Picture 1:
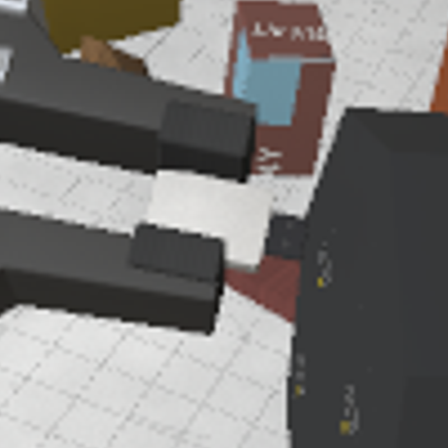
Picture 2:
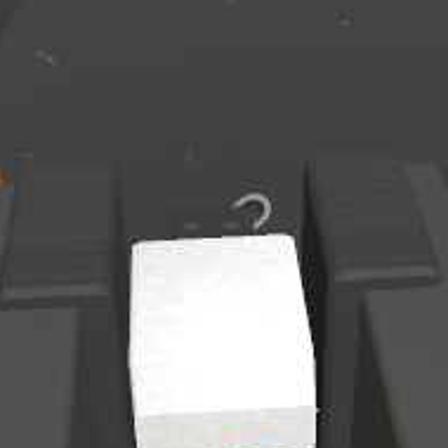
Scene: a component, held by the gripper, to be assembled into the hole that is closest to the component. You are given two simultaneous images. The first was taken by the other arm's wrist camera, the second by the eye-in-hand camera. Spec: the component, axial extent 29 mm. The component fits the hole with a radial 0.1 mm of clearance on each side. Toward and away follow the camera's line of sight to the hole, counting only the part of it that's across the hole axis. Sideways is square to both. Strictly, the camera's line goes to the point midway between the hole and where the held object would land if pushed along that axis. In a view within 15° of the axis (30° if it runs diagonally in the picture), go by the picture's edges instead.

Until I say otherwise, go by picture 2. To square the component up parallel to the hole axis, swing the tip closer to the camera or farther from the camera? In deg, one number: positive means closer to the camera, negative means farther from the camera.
-3

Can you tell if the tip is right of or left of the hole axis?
Left

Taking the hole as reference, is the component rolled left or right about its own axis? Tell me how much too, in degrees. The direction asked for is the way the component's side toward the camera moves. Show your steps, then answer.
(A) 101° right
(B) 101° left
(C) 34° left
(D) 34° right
Across its tip, its midline runs from [168, 218] to [252, 214]
Matched to the hole, that would run from [177, 236] to [244, 194]
So it's rolled about 34° right
Final answer: D

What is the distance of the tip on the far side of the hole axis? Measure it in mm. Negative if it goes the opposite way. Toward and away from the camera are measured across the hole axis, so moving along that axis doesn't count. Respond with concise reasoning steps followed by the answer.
Picture 2: tip at [210, 216], hole at [230, 228]
Picture 1: tip at [305, 240], hole at [325, 264]
Let g be the gap along the axis, d the offset away from picture 2's camera, and s the offset to the right in picture 2
s ≈ -1.2 mm
In picture 2 it looks -2.0 mm out along the axis: 0.53 g + 0.85 d + 0.01 s = -2.0
In picture 1 it looks 3.8 mm out along the axis: 0.98 g + 0.15 d - 0.12 s = 3.8
Solving: g = 4.5 mm, d = -5.2 mm
Final answer: -5.2
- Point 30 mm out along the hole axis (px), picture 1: [160, 255]
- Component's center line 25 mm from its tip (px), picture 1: [169, 212]
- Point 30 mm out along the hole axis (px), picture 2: [323, 401]
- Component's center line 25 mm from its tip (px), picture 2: [224, 400]
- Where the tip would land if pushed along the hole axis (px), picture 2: [200, 196]
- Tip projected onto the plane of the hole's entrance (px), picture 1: [329, 242]
